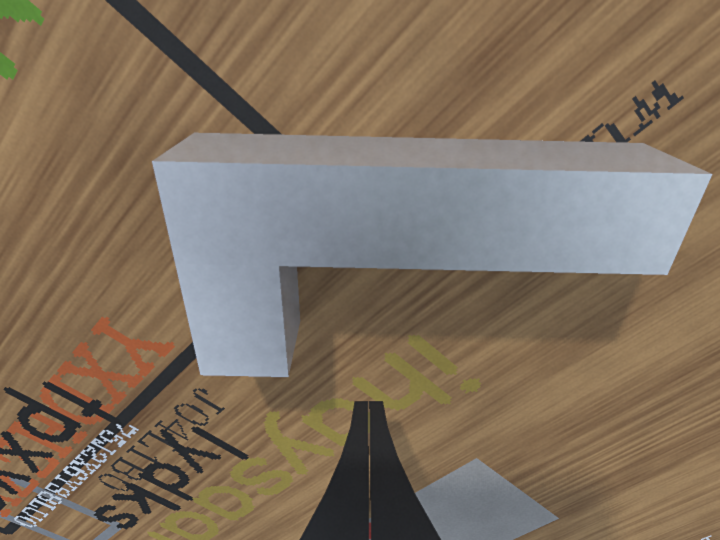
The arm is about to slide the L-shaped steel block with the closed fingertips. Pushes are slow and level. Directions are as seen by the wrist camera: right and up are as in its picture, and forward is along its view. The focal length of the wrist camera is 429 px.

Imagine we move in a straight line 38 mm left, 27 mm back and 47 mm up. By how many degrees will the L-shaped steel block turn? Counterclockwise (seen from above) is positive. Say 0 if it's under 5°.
-46
